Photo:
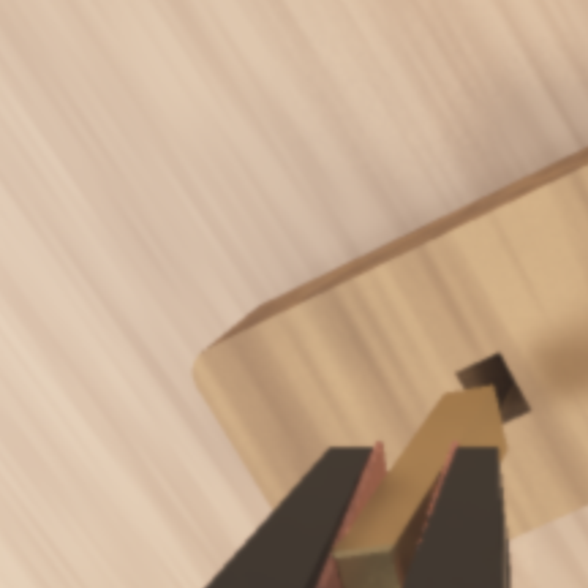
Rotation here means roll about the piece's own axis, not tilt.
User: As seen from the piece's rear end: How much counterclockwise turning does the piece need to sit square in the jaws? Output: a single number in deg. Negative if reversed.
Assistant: -9
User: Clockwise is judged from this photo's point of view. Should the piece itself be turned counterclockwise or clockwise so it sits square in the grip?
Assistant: clockwise
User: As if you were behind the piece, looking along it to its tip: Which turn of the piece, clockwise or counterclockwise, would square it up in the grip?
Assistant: clockwise
